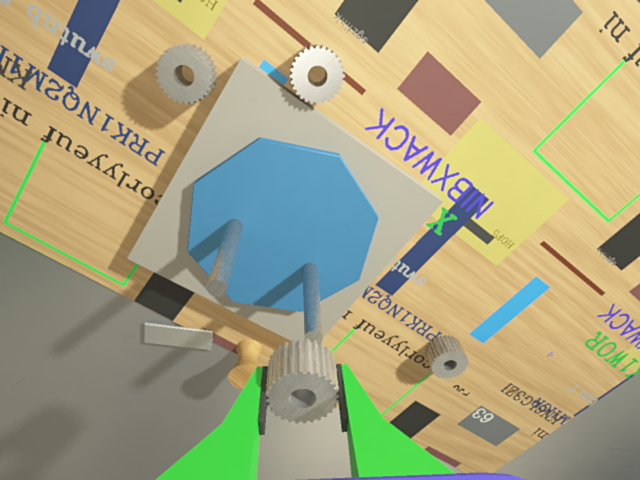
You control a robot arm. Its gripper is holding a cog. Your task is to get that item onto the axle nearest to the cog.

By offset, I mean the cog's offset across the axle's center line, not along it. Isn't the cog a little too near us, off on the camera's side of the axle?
Yes
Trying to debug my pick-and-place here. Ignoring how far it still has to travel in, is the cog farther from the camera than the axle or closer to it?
Closer
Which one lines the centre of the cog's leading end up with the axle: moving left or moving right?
right
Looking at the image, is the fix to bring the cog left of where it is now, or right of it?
The fix is to bring it right.
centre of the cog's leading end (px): [302, 364]
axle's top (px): [313, 338]
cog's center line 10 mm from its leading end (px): [302, 385]
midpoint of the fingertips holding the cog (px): [302, 371]
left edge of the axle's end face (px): [304, 338]
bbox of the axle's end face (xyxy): [304, 330, 323, 345]
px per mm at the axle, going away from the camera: 1.7
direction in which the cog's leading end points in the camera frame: [-0.04, -0.47, 0.88]
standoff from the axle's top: 28.7 mm
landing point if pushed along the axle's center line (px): [301, 316]
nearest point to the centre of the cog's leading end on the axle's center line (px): [316, 387]
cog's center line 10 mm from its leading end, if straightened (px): [302, 385]
